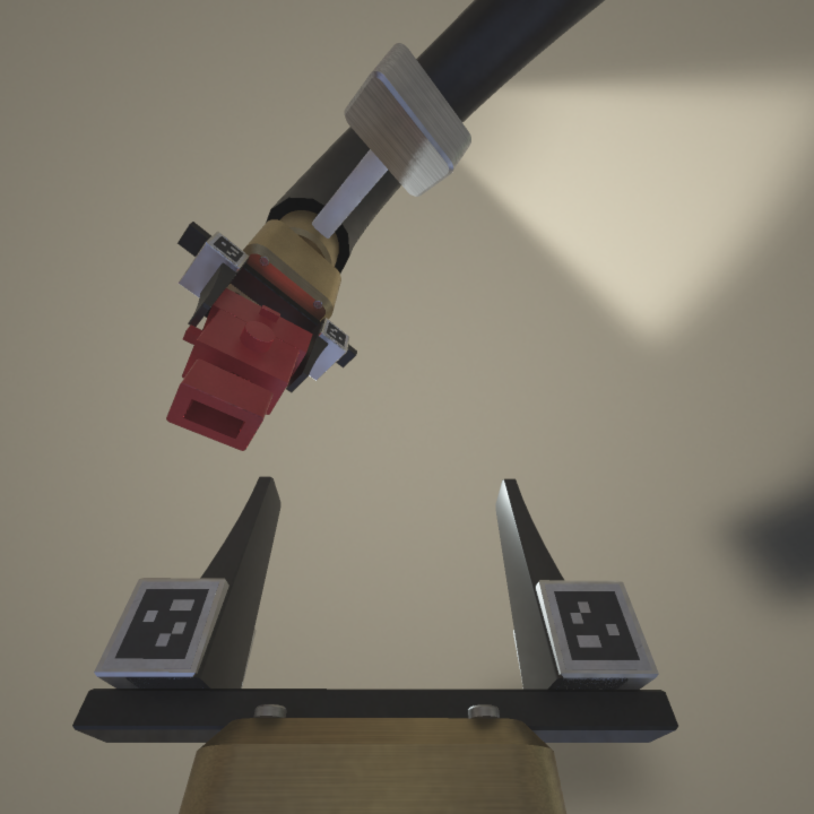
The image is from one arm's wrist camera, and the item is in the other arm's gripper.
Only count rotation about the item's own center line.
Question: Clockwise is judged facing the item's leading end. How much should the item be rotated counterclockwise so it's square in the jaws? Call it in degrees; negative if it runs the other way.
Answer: -11
